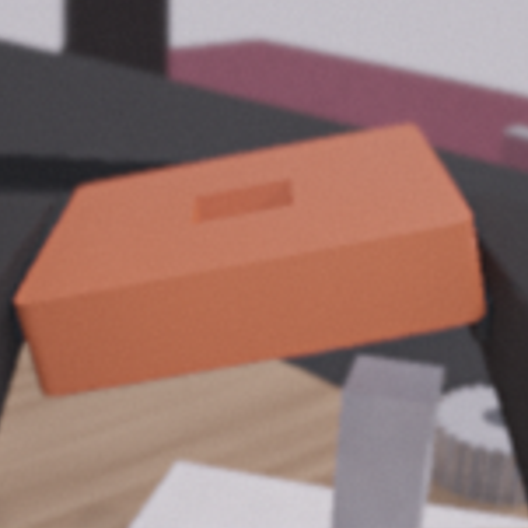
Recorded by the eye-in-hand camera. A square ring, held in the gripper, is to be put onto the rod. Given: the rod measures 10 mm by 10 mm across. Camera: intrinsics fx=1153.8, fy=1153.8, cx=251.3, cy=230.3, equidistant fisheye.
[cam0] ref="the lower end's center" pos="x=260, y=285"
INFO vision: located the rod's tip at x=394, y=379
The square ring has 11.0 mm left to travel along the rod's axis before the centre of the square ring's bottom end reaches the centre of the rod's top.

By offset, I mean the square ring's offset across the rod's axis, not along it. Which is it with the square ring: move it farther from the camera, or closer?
Move it farther from the camera, 2.5 mm.

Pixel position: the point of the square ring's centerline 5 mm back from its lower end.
x=251, y=241

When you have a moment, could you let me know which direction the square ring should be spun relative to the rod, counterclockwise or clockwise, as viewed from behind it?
Clockwise

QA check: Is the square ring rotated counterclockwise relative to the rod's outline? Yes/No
Yes

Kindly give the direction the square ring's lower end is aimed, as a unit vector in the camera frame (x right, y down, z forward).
[0.20, 0.94, 0.29]

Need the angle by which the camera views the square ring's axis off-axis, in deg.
70.7°

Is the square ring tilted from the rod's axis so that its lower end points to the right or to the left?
Right

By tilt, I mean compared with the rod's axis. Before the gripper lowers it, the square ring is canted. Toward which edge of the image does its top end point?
Left

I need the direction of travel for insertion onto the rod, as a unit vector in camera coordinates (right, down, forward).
[-0.05, 0.95, 0.32]

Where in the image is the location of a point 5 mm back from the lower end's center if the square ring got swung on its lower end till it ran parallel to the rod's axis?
x=262, y=241

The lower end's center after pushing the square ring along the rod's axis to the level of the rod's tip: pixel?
x=255, y=378
